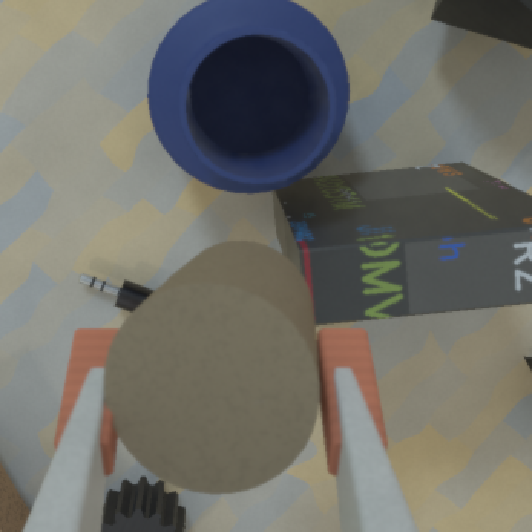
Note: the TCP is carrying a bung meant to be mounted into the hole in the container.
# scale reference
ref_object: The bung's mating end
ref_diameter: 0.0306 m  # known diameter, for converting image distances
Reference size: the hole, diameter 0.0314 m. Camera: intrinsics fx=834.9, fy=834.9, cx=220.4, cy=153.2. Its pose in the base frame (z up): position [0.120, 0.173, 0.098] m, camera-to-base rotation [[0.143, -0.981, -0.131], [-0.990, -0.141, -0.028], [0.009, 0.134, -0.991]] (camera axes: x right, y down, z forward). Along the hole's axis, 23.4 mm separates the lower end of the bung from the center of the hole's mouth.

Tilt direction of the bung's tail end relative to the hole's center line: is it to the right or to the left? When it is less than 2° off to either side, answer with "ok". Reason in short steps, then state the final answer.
Leading end at [241, 310]
30 mm back along its center line: [219, 365]
If it were straight, that would be at [248, 370]
The difference has a component of 28.4 px to the left
At about 6.24 px/mm, that's 28.4 / 6.24 = 4.6 mm
Its tail end leans asin(4.6 / 30) = 9° that way, so its leading end points to the right
Answer: Left
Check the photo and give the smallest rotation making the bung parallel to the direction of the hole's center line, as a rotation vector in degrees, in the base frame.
[9, 0, 0]
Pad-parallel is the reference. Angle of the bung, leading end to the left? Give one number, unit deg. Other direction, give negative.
-8
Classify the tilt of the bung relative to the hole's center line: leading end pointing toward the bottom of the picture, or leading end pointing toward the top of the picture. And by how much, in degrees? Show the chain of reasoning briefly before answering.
Leading end at [241, 310]
30 mm back along its center line: [219, 365]
If it were straight, that would be at [248, 370]
The difference has a component of 4.3 px toward the top of the picture
At about 5.97 px/mm, that's 4.3 / 5.97 = 0.7 mm
Its tail end leans asin(0.7 / 30) = 1° that way, so its leading end points toward the bottom of the picture
Answer: 1° down
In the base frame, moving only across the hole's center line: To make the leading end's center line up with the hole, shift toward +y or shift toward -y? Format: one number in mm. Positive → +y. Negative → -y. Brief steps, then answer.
Move to the right ≈ 4.1 mm, along [0.14, -0.99, 0.00]
Move toward the bottom of the picture ≈ -37.9 mm, along [-0.99, -0.14, 0.00]
y: 4.1 × -0.99 + -37.9 × -0.14 = 1.2 mm
Answer: +1.2
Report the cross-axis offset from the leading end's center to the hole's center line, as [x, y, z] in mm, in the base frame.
[38.1, 1.3, 0.0]
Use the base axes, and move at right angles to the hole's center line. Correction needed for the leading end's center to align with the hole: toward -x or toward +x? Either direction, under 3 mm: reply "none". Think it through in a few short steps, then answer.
Move to the right ≈ 4.1 mm, along [0.14, -0.99, 0.00]
Move toward the bottom of the picture ≈ -37.9 mm, along [-0.99, -0.14, 0.00]
x: 4.1 × 0.14 + -37.9 × -0.99 = 38.1 mm
Answer: +x
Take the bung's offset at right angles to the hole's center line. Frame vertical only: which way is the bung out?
Toward the bottom
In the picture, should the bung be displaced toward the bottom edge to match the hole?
No
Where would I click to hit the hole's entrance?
[257, 107]
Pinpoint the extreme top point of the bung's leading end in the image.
[242, 240]
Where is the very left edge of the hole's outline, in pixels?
[185, 107]
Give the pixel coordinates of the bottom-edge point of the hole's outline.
[257, 178]
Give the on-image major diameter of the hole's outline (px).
144
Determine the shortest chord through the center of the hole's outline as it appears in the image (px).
142
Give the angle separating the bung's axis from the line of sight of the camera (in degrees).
18
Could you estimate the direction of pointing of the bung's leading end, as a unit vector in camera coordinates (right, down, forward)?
[0.14, -0.11, 0.98]
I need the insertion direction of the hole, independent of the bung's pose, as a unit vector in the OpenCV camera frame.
[-0.01, -0.13, 0.99]
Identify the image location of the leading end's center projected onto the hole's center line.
[264, 117]
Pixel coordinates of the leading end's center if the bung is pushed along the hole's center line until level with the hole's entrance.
[238, 276]
